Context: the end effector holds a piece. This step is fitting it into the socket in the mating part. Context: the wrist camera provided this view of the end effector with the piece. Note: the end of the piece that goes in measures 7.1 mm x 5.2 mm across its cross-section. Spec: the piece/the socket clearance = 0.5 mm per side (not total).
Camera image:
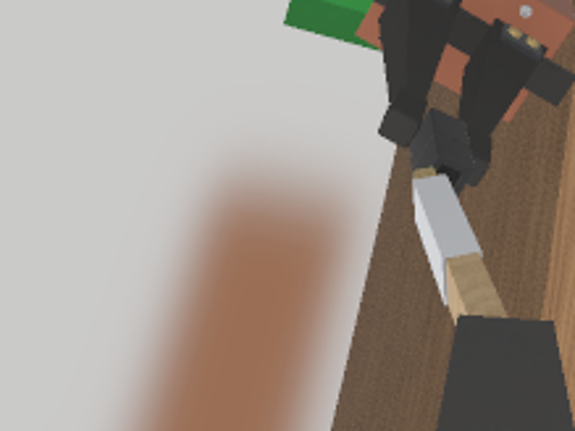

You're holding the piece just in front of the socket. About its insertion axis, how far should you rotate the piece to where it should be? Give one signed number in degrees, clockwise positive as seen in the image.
+32°
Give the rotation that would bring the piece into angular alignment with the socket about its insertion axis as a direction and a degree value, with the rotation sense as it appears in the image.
clockwise 32 deg
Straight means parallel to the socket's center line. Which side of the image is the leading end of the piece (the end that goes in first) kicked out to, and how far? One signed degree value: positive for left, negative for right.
8°
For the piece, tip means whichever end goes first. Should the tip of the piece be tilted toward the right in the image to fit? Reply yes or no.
yes
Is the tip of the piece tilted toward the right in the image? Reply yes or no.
no
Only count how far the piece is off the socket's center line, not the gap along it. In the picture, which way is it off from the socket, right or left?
left
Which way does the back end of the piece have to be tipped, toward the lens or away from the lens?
Away from the lens
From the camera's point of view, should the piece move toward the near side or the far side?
Toward the far side.
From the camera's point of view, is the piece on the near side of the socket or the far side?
The near side.
